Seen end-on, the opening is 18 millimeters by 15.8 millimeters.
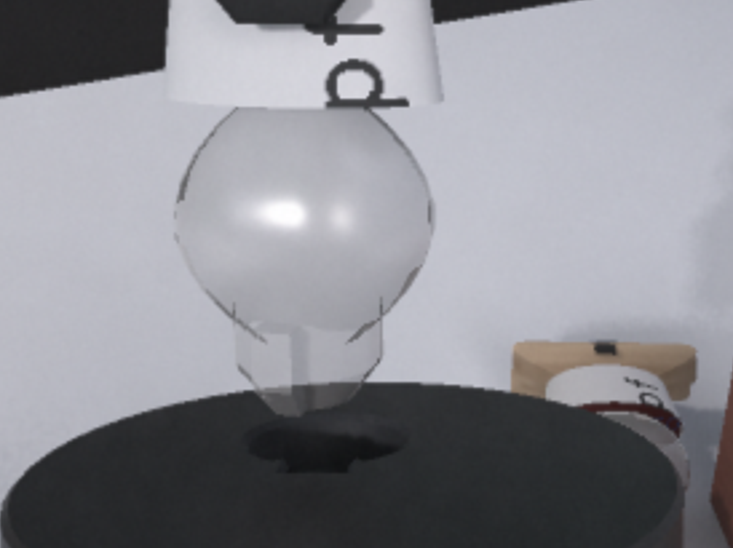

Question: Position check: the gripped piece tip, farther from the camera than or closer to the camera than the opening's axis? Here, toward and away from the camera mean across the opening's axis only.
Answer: closer
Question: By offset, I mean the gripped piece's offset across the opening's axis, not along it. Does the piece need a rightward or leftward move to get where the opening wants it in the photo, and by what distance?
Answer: Rightward, 1.6 mm
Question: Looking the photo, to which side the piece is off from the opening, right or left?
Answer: Left
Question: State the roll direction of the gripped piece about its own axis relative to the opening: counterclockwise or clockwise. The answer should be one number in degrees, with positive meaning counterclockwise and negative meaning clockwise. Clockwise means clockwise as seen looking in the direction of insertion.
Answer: -12.8
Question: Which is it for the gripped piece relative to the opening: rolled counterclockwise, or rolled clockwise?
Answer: clockwise
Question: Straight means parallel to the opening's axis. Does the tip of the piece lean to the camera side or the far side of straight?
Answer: It leans to the far side, by 7.0°.
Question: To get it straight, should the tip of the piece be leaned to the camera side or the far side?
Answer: Lean it 7.0° to the camera side.
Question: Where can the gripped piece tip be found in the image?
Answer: (310, 392)
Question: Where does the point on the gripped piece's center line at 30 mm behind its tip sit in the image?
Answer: (300, 76)
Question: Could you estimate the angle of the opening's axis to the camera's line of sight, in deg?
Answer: 72.6°
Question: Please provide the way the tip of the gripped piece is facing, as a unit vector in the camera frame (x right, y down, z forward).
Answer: [0.00, 0.98, 0.21]
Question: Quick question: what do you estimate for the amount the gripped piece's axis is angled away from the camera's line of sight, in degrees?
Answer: 67.8°
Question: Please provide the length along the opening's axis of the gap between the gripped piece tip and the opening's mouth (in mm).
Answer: 6.2 mm
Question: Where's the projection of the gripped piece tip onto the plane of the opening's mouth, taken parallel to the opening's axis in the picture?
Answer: (311, 455)
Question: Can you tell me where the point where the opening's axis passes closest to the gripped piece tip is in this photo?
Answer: (327, 376)
